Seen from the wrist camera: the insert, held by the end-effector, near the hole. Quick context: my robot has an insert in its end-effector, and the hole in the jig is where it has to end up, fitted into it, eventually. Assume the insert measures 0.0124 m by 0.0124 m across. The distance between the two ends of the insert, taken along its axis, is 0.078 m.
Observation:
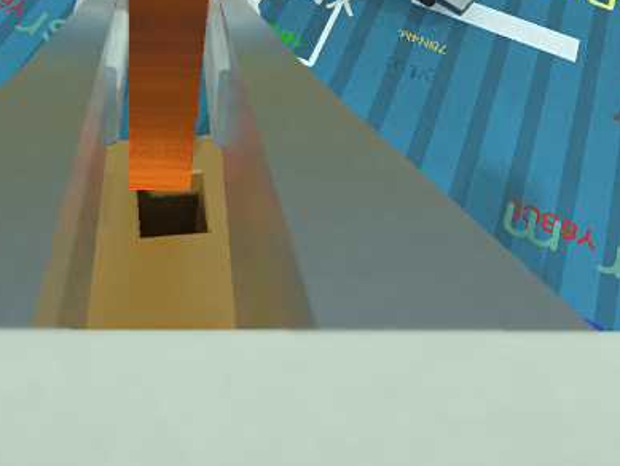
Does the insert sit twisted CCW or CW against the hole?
It sits twisted 5.9° CW.
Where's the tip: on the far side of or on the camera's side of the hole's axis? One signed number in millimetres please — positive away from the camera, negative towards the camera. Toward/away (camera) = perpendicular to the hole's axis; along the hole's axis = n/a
4.2
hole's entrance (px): (171, 203)
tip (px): (160, 163)
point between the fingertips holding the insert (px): (167, 6)
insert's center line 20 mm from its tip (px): (162, 107)
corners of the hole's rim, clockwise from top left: (136, 176), (200, 171), (208, 230), (140, 236)
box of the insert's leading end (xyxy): [128, 138, 189, 190]
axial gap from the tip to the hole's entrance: 8.4 mm
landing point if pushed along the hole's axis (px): (159, 184)
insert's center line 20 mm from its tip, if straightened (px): (162, 107)
